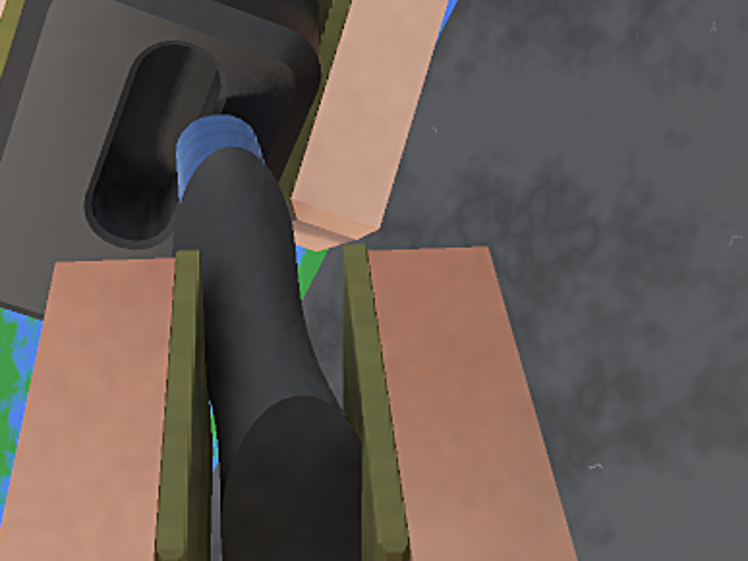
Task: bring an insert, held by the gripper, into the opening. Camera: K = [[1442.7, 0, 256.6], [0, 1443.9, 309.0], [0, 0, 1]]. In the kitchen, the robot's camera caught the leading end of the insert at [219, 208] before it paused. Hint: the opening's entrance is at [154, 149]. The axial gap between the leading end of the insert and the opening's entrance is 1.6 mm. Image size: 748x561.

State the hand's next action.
Tilt the insert's tail end 9.6° to the left, pivoting on its tip. Twist it 22.7° clockwise, as seen from its tail end. Move the insert 7 mm to the left and 4 mm nearer to the camera. Then guide it straight in.
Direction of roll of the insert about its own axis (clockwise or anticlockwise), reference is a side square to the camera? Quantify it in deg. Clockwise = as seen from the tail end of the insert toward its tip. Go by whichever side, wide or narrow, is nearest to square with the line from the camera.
9.0° clockwise
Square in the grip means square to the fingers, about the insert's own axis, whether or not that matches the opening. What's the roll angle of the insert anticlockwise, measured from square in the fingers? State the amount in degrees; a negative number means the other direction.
-0.2
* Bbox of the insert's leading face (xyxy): [177, 115, 258, 294]
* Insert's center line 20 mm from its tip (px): [250, 335]
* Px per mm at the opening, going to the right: 11.1
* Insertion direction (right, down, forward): [0.02, -0.53, 0.85]
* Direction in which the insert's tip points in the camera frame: [-0.15, -0.57, 0.81]
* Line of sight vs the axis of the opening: 26.4°
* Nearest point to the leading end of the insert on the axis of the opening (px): [152, 157]
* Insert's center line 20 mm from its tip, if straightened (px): [209, 327]
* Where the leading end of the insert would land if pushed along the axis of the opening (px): [220, 200]
